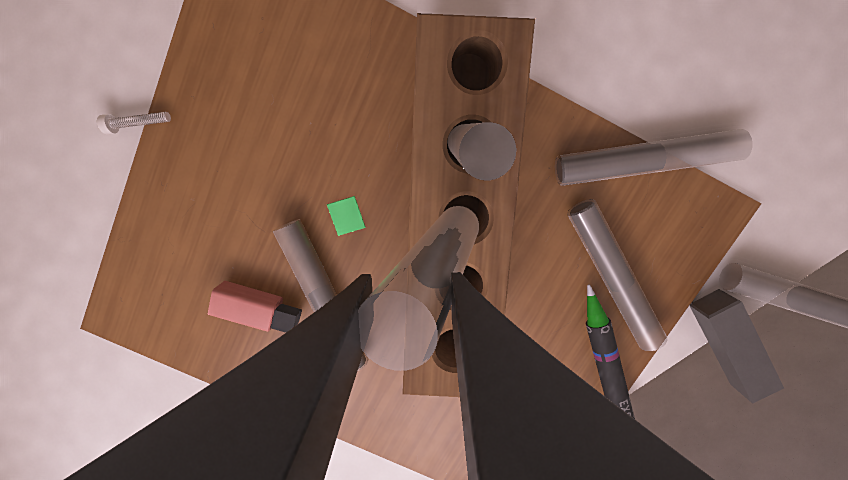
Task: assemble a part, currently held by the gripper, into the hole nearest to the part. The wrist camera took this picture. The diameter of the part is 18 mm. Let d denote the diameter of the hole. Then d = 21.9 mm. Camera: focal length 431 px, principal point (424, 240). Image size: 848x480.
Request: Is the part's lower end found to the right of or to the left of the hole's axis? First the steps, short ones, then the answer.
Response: Tip at (458, 225), hole at (466, 219)
Gap along the axis ≈ 11.4 mm
Pushed straight in, it lands at (457, 220)
Its miss has a component of 8.7 px left
Scale that way ≈ 2.15 px/mm
Offset = 8.7 / 2.15 = 4.0 mm
So: left
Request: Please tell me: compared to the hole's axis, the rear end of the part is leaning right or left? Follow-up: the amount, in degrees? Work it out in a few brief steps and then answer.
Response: Tip at (458, 225)
50 mm back along its center line: (439, 257)
If it were straight, that would be at (467, 259)
The difference has a component of 27.9 px left
At about 3.04 px/mm, that's 27.9 / 3.04 = 9.2 mm
Its rear end leans asin(9.2 / 50) = 11° that way, so its tip points right
So: left, 11°
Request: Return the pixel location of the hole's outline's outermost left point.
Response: (442, 218)
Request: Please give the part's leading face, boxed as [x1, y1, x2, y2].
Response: [440, 207, 477, 243]
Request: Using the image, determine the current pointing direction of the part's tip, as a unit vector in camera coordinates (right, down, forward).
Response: [0.20, -0.24, 0.95]
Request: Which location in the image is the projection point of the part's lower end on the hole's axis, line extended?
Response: (468, 224)
